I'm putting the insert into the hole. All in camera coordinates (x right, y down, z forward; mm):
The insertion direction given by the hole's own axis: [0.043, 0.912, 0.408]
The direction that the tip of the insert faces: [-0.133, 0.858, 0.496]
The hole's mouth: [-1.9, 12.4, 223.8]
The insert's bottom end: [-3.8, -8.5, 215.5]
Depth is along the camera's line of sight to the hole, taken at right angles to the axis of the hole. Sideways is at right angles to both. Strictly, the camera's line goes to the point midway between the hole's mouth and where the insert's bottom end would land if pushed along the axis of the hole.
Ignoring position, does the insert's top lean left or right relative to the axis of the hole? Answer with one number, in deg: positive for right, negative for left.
+9.9
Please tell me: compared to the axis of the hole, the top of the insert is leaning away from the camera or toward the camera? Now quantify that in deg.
Toward, 6.3 degrees
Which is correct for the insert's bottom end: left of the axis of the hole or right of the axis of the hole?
Left
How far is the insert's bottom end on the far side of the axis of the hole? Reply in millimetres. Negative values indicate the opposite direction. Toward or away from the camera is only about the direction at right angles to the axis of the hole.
+1.0
